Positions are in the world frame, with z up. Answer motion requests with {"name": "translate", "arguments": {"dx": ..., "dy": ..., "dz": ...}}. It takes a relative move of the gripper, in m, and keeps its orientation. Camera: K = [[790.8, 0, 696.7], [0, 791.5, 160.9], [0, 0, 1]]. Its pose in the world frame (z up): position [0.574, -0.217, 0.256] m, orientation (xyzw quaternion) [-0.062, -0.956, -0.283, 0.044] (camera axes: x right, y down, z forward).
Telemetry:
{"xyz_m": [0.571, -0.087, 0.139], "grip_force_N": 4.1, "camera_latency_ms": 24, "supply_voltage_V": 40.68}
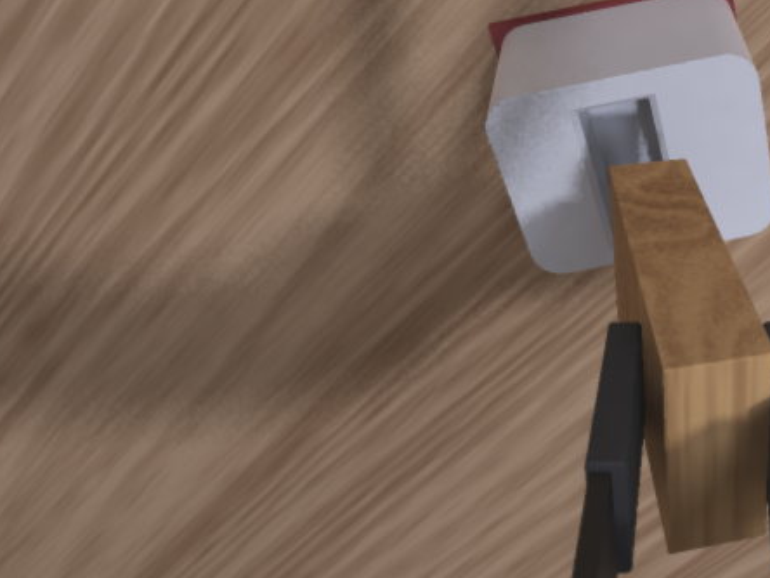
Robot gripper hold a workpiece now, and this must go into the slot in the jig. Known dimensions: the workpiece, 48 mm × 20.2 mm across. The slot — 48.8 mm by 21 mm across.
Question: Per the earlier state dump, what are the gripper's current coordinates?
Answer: [0.571, -0.087, 0.139]

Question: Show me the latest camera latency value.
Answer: 24 ms

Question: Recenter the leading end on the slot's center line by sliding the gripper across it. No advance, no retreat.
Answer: {"name": "translate", "arguments": {"dx": 0.003, "dy": -0.002, "dz": 0.000}}

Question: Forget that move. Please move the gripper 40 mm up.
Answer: {"name": "translate", "arguments": {"dx": 0.000, "dy": 0.000, "dz": 0.040}}
